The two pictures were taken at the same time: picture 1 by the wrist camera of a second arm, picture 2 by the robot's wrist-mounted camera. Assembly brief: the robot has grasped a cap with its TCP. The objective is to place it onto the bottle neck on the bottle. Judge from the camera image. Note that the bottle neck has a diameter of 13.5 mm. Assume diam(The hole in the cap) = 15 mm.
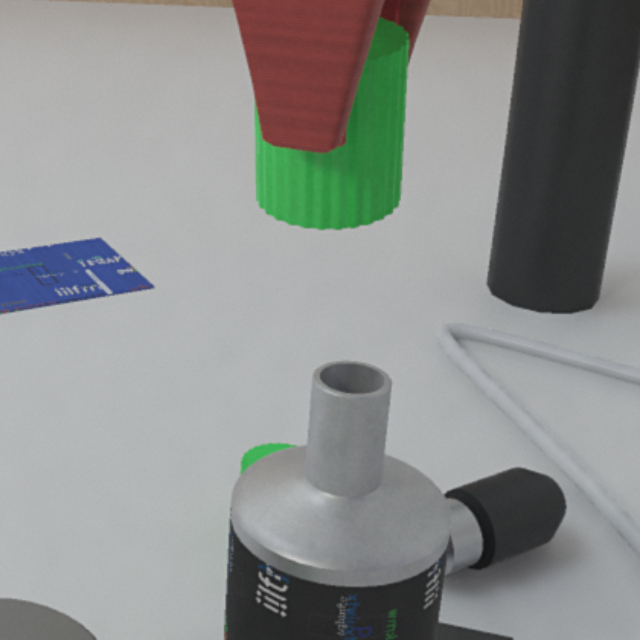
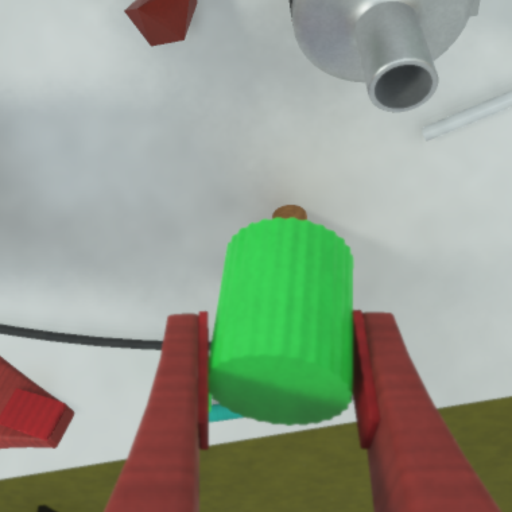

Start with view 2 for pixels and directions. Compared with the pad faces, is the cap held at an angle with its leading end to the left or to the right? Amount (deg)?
right, 8.3°
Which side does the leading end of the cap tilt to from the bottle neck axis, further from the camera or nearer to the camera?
further
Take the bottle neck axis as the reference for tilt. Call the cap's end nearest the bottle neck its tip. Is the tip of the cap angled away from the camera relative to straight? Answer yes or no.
yes
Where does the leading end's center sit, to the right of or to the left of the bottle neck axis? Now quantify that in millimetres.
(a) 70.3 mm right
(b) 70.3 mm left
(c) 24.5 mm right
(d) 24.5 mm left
d
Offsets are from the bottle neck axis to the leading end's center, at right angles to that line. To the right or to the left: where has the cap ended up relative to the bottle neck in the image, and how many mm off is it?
To the left, 24.5 mm
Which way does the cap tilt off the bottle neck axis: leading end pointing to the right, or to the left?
right
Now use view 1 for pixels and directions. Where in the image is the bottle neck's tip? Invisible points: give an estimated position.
(352, 378)
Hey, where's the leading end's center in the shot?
(327, 195)
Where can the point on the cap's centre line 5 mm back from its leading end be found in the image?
(328, 162)
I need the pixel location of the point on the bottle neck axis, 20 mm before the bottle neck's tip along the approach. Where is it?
(362, 269)
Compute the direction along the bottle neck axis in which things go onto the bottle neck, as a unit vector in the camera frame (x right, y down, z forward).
[-0.03, 0.92, 0.39]
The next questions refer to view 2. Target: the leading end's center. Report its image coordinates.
(288, 258)
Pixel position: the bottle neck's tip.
(403, 87)
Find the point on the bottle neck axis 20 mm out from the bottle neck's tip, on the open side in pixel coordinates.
(424, 160)
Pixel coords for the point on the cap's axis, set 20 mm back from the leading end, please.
(279, 373)
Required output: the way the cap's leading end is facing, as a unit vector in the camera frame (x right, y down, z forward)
[0.15, -0.73, 0.67]
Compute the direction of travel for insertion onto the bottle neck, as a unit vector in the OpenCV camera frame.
[0.00, -0.75, 0.67]
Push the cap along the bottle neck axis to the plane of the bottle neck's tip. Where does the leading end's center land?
(273, 91)
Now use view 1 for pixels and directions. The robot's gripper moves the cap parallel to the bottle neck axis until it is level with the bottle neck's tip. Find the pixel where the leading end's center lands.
(308, 449)
